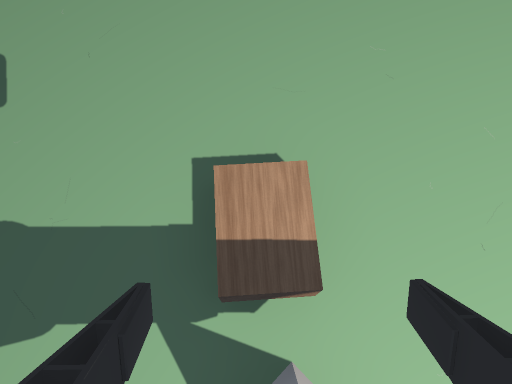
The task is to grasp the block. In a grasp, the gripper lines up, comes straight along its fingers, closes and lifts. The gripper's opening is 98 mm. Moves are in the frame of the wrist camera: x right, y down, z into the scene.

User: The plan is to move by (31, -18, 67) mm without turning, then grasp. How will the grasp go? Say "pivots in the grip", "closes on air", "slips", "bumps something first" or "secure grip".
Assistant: bumps something first

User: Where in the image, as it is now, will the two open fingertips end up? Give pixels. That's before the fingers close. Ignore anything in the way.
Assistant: (239, 234) and (417, 232)

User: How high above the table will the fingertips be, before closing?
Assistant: 8 mm

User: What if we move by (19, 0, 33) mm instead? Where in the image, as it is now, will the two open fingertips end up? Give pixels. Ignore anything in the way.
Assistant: (211, 282) and (422, 279)

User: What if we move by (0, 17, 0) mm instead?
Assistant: (152, 346) and (407, 342)

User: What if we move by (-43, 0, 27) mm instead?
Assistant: (70, 285) and (289, 282)
